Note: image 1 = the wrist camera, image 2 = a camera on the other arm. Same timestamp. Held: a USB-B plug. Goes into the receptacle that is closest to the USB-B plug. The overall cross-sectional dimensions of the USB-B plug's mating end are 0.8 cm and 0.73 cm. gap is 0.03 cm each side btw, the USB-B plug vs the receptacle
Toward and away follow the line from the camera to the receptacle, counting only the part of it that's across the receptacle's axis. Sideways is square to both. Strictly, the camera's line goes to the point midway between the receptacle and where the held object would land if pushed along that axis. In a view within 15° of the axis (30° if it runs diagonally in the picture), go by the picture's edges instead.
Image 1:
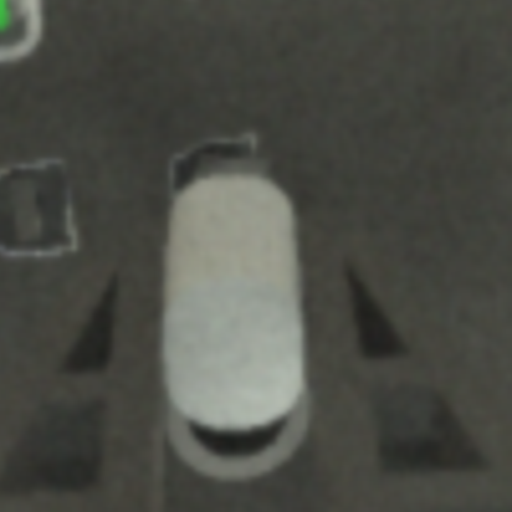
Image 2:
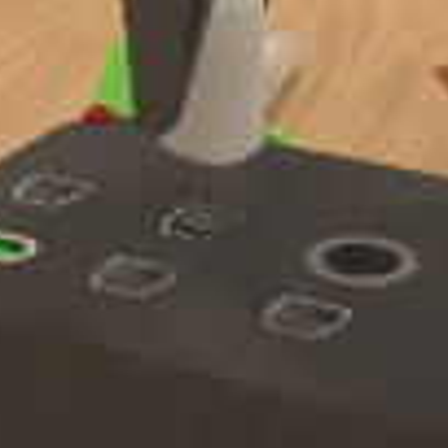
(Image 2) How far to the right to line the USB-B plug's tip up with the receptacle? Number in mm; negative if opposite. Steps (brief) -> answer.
Leading end at [211, 217], receptacle at [198, 224]
Gap along the axis ≈ 0.7 mm
Pushed straight in, it lands at [210, 222]
Its miss has a component of 11.9 px to the right
Scale that way ≈ 7.31 px/mm
Offset = 11.9 / 7.31 = 1.6 mm
Answer: -1.6
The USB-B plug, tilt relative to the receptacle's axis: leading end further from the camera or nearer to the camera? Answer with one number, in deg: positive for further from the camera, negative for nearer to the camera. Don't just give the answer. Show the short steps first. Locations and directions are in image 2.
If it were straight, the USB-B plug would be seen about 66° from end-on
It's seen about 58° from end-on
Its rear end leans 66 - 58 = 8° nearer to the camera, so its leading end points further from the camera
Answer: 8
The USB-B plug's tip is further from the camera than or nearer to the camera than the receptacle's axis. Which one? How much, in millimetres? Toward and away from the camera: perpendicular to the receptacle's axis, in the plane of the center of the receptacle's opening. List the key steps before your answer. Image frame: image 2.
Image 2: leading end at [211, 217], receptacle at [198, 224]
Image 1: leading end at [232, 196], receptacle at [215, 186]
Let g be the gap along the axis, d the offset away from image 2's camera, and s the offset to the right in image 2
s ≈ 1.6 mm
In image 2 it looks 1.0 mm out along the axis: 0.91 g + 0.41 d = 1.0
In image 1 it looks 1.1 mm across the axis (right is positive): 0.98 d + 0.19 s = 1.1
Solving: g = 0.7 mm, d = 0.8 mm
Answer: 0.8 mm further
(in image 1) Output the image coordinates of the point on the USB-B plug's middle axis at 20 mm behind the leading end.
[232, 278]
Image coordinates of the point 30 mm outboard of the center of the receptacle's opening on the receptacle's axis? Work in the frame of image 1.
[259, 291]
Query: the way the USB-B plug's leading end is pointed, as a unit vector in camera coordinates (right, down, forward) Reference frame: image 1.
[-0.03, -0.32, 0.95]
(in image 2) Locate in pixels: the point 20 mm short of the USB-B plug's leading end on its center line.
[211, 90]
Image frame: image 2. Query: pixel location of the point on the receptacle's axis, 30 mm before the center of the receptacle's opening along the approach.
[201, 17]
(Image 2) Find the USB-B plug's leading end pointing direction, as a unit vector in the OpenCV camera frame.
[-0.03, 0.90, 0.44]
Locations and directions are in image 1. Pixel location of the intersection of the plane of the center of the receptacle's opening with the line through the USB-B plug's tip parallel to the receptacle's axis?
[231, 194]
